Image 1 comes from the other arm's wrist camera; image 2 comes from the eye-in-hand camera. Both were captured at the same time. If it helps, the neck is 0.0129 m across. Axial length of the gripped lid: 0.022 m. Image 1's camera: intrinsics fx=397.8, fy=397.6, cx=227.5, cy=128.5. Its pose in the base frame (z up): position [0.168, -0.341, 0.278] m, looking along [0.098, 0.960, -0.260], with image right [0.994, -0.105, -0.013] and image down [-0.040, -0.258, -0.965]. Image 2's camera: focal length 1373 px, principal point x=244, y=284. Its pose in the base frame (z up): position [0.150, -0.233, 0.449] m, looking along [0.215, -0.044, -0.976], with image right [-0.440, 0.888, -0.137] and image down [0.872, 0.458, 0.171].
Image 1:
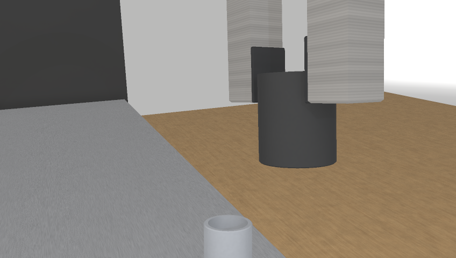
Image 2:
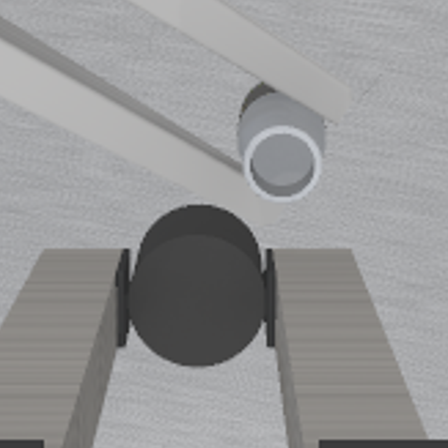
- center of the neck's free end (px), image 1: x=227, y=222
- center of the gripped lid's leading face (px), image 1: x=297, y=161
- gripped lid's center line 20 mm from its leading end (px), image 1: x=296, y=80
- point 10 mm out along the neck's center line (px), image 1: x=227, y=185
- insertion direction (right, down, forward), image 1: [0.00, 0.99, 0.12]
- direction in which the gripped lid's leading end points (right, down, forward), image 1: [0.03, 1.00, 0.09]
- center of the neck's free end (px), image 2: x=282, y=165
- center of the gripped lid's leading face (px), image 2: x=199, y=264
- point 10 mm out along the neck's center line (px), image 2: x=283, y=176
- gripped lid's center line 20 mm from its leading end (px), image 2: x=197, y=298
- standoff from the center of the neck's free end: 17 mm
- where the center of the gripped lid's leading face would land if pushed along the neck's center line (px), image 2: x=205, y=238
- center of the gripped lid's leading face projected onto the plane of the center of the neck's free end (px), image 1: x=295, y=228
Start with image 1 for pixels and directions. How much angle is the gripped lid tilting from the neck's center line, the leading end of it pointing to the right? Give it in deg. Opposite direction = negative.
2
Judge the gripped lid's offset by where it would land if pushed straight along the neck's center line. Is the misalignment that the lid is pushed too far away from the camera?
No
